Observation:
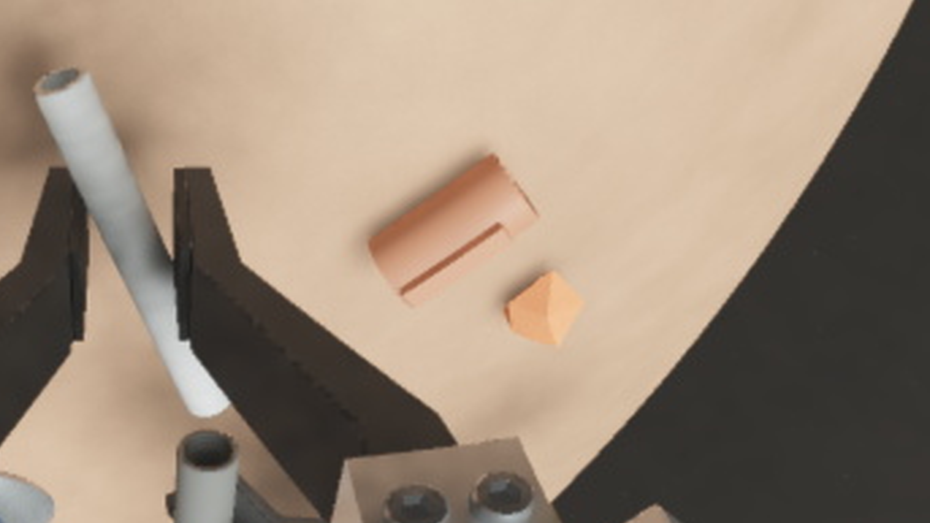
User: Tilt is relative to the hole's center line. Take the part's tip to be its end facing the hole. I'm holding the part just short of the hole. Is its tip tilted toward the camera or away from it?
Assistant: Away from the camera.
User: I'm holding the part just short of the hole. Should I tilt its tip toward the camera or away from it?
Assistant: Toward the camera.
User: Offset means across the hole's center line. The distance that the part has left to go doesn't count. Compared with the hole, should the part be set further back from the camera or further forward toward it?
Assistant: Further back
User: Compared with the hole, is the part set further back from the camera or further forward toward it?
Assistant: Further forward
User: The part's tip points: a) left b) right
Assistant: b
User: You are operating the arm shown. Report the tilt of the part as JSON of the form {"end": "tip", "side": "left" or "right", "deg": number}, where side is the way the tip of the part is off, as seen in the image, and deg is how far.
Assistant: {"end": "tip", "side": "right", "deg": 20}
